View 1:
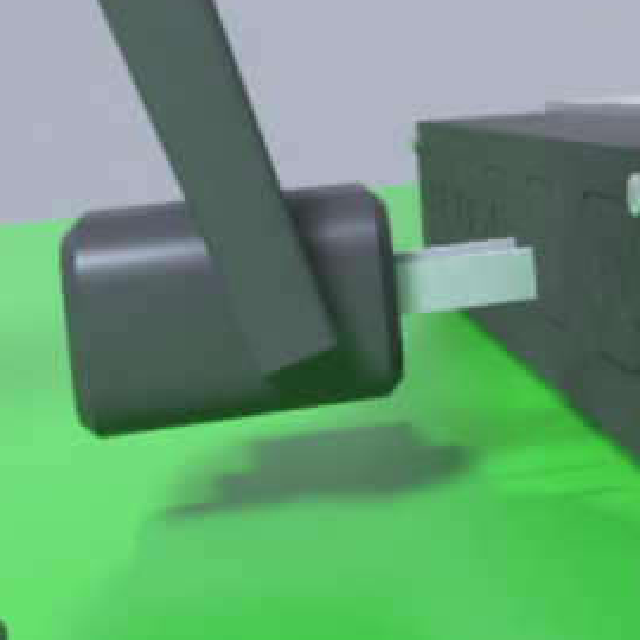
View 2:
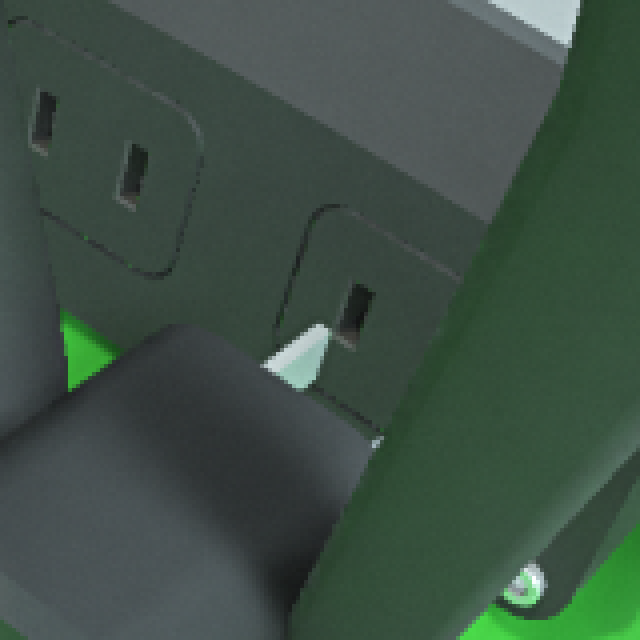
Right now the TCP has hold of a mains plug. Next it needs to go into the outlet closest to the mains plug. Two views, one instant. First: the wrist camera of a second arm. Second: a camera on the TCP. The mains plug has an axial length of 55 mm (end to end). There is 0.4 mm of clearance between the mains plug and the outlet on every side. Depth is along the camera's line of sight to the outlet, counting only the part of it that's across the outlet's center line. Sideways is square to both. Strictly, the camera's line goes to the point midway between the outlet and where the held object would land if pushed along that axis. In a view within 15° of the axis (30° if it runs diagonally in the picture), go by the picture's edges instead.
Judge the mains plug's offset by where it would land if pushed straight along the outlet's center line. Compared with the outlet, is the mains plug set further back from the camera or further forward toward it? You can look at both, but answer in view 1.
Further forward
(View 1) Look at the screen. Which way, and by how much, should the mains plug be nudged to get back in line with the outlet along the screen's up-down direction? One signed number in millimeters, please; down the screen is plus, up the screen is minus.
+2.9 mm
